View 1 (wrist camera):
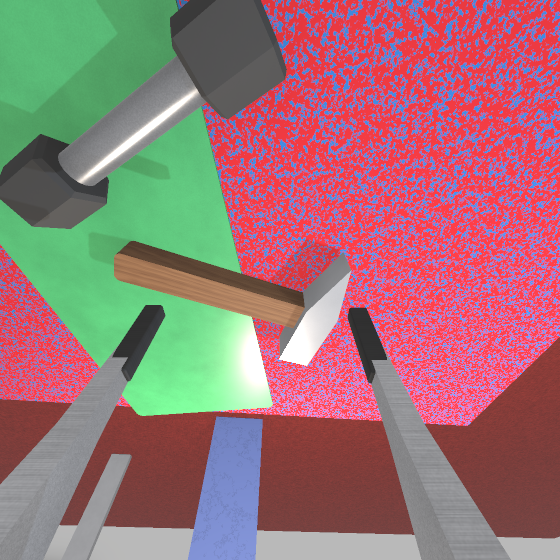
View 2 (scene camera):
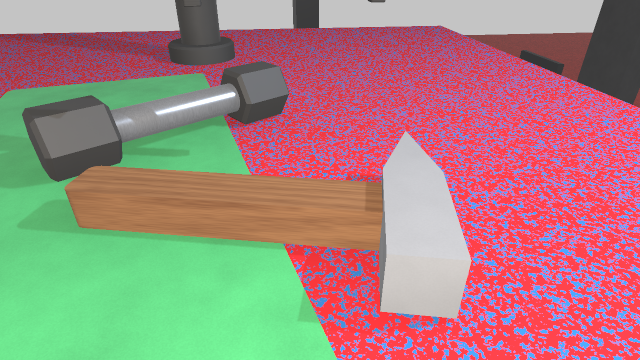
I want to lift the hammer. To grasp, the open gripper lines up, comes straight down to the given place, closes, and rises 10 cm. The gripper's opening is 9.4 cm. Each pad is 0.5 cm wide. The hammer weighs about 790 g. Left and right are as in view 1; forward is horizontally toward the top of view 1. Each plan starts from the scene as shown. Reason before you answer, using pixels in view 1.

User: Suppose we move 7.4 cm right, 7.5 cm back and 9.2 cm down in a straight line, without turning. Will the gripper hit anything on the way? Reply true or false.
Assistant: Path of the gripper's tip: (256, 311) to (343, 307)
Height above the table: 10.5 cm to 1.3 cm
After 12.5 cm, a finger hits the hammer at (278, 304).
Answer: true

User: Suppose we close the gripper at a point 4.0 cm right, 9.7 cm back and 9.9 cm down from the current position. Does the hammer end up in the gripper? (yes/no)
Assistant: Open fingertips: (261, 318) and (351, 319)
Their height above the table: 0.7 cm
Way in: clear.
The fingers overlap it by 2.5 cm from their tips.
Width at the pads: 3.4 cm
Once gripped, the pads press on it about 20° from head-on.
Weight: about 790 g
Center of mass: (303, 317), 1.2 cm horizontally from the middle of where it's gripped
The pads can hold that.
Answer: yes

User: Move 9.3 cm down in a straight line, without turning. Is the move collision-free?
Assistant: Path of the gripper's tip: (256, 311) to (264, 235)
Height above the table: 10.5 cm to 1.2 cm
Nothing is in the way.
Answer: Yes
